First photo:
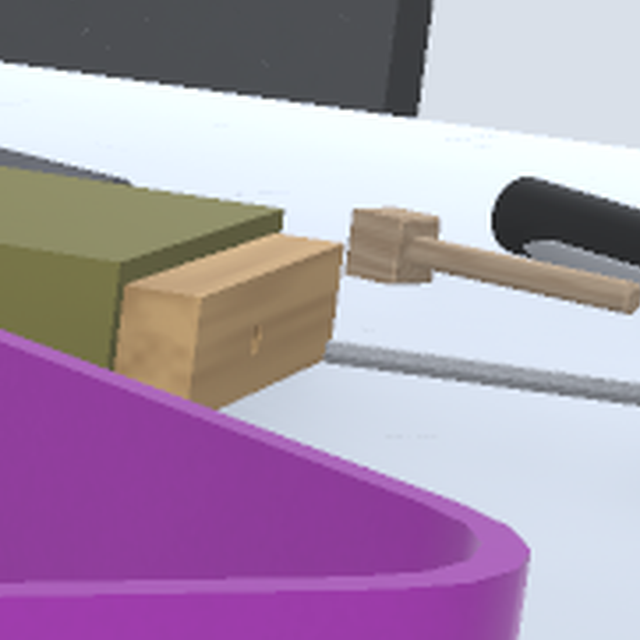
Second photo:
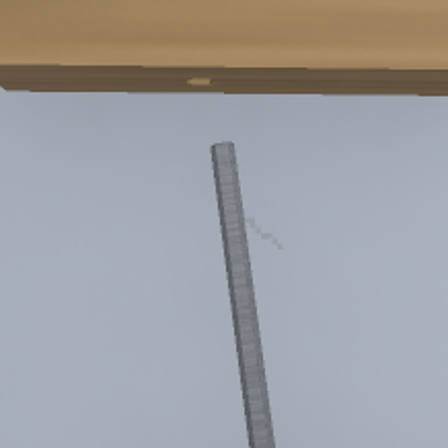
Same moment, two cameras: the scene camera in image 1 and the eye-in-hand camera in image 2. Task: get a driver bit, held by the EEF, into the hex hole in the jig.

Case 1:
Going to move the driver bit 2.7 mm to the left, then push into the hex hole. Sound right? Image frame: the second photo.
No. Swing the driver bit's rear end 8 deg to the left, pivoting on its leading end. Roll it 3 deg clockwise, as seen from its rear end. Then make that move, and slide it straight in.

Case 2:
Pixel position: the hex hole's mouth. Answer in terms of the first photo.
(256, 340)

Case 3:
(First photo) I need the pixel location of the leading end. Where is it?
(325, 351)

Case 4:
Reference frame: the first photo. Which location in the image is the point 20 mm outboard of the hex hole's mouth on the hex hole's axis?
(414, 365)

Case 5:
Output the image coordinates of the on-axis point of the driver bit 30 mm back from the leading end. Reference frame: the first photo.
(571, 384)

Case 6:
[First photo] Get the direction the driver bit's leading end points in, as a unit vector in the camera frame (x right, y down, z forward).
[-0.96, -0.15, 0.25]

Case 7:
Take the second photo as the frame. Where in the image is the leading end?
(222, 144)

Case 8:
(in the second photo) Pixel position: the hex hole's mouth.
(202, 82)

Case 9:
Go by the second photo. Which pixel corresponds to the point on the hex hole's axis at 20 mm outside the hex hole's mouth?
(199, 235)

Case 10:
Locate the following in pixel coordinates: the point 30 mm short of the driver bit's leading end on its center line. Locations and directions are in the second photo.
(253, 381)

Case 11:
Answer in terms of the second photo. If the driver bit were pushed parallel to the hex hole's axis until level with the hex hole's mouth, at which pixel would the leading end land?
(222, 83)

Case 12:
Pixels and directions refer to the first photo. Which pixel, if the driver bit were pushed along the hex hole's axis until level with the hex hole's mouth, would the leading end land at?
(261, 340)

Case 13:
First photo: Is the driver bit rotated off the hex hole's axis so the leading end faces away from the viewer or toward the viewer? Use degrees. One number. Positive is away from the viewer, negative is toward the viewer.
-8

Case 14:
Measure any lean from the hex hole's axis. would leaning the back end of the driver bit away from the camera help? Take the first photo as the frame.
no
